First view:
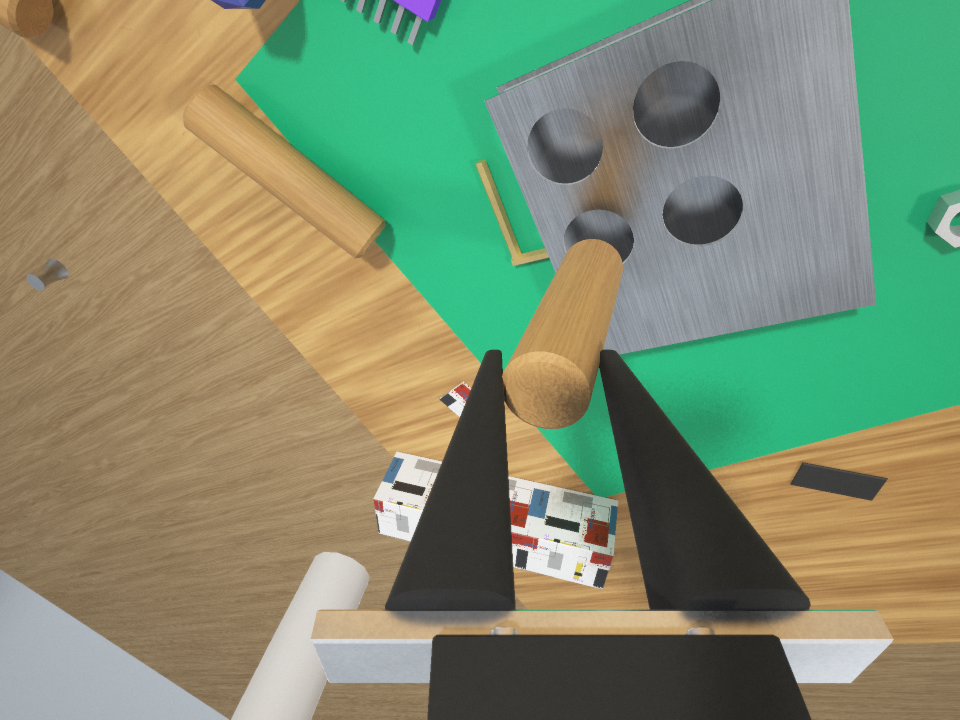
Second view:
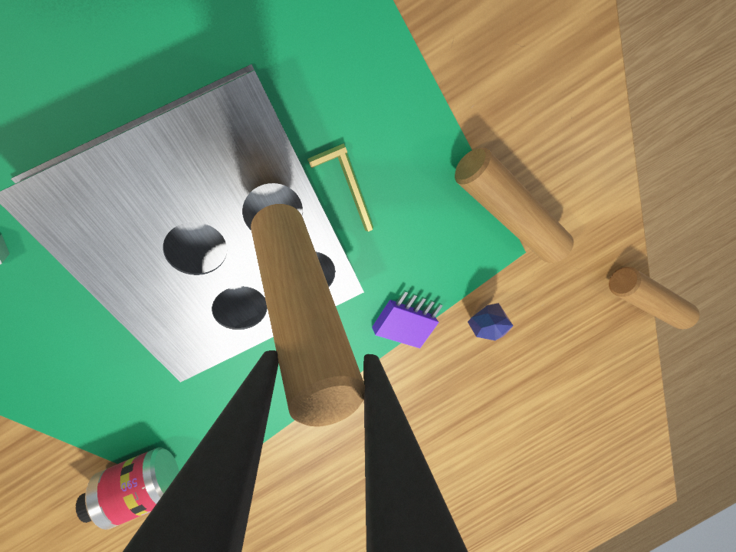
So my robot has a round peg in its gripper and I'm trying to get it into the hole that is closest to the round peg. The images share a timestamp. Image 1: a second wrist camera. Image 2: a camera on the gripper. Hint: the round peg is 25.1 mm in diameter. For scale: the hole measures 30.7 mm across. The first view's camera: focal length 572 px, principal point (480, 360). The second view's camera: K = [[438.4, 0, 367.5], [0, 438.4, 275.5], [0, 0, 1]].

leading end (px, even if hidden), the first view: (592, 266)
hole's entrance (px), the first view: (598, 242)
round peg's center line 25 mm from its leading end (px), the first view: (584, 288)
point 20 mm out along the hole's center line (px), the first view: (593, 264)
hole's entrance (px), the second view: (273, 212)
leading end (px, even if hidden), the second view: (277, 224)
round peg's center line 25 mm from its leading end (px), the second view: (286, 256)
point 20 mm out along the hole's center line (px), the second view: (277, 228)
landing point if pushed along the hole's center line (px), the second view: (273, 208)
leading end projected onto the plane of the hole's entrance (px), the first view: (597, 245)

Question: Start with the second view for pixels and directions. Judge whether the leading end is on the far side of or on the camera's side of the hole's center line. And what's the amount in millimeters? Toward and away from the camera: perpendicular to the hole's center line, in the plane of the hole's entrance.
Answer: 1.7 mm to the camera's side

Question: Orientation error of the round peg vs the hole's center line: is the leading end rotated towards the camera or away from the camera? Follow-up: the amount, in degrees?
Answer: 9° towards

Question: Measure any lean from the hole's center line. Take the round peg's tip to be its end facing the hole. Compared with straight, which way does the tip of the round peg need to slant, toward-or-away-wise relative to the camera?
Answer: Away from the camera

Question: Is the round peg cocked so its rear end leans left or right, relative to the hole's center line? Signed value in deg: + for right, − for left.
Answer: 1
